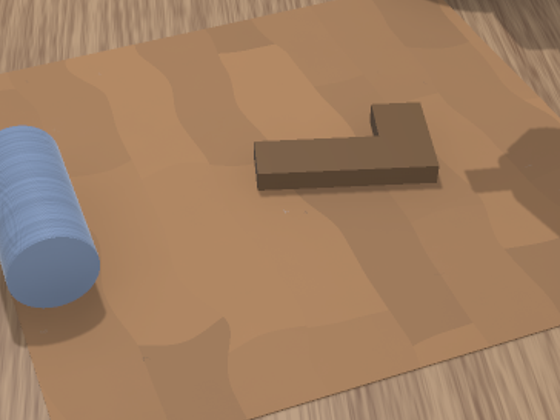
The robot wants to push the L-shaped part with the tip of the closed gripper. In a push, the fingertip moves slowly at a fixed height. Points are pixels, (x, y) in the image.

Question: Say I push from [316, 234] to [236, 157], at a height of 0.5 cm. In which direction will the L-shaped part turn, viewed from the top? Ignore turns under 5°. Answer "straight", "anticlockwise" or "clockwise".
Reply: clockwise
